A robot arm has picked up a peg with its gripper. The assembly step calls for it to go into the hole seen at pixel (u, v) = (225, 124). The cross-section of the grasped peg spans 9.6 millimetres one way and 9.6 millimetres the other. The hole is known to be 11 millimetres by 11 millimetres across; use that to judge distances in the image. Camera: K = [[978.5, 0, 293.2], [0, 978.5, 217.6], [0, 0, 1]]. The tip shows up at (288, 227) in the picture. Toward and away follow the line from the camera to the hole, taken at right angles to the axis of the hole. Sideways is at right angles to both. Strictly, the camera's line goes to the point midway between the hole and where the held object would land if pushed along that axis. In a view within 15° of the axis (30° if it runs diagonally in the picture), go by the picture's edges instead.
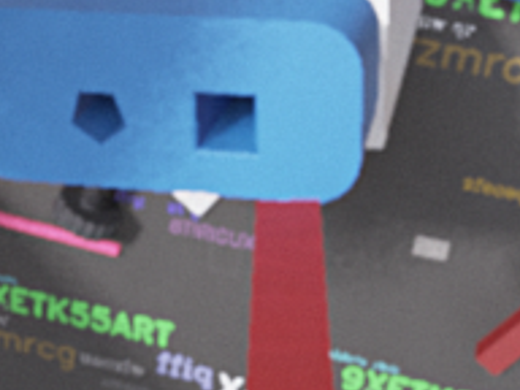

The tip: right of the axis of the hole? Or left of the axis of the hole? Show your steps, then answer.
Tip at (288, 227), hole at (225, 124)
Gap along the axis ≈ 22.9 mm
Pushed straight in, it lands at (312, 169)
Its miss has a component of 98.5 px right
Scale that way ≈ 5.68 px/mm
Offset = 98.5 / 5.68 = 17.3 mm
Answer: Right

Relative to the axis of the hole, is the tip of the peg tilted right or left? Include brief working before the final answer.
Tip at (288, 227)
30 mm back along its center line: (289, 335)
If it were straight, that would be at (244, 331)
The difference has a component of 41.0 px right
At about 7.72 px/mm, that's 41.0 / 7.72 = 5.3 mm
Its tail end leans asin(5.3 / 30) = 10° that way, so its tip points left
Answer: Left
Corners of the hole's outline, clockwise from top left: (193, 92), (254, 96), (256, 155), (196, 151)
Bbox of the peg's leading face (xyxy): [256, 199, 319, 254]
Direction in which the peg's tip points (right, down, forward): [-0.01, -0.45, 0.89]
